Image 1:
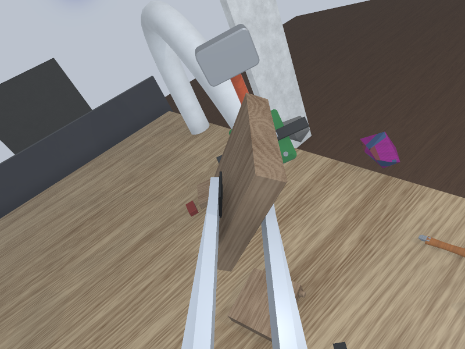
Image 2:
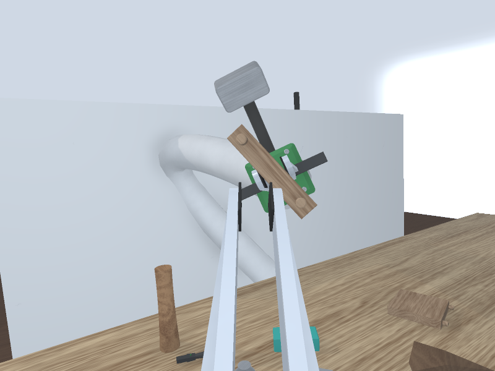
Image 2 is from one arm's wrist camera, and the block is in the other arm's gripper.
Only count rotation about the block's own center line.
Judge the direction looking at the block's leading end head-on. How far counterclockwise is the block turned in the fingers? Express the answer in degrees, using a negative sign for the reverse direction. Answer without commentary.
18.1

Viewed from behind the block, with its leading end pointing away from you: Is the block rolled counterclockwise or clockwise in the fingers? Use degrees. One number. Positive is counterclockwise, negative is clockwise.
-18.1
